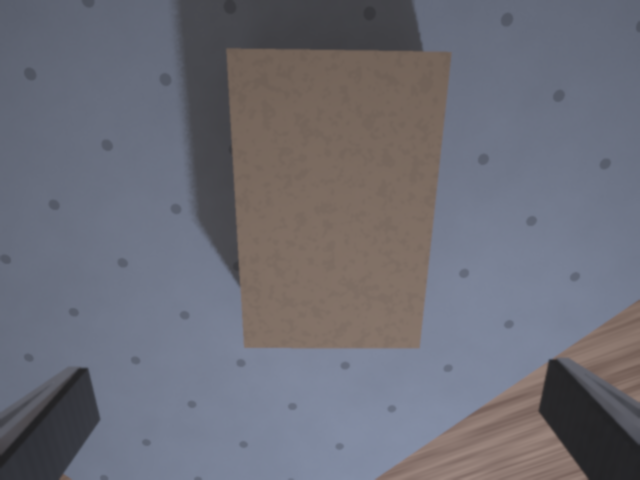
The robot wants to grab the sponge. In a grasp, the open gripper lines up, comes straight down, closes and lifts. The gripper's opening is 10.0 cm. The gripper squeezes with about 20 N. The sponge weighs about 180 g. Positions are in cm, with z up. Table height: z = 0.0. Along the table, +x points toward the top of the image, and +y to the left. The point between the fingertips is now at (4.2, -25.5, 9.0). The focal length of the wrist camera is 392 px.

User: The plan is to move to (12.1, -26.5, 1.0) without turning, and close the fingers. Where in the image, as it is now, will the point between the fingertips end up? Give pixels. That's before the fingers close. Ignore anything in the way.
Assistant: (344, 50)

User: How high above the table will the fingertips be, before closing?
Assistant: 1.0 cm

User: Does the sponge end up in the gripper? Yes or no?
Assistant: Yes
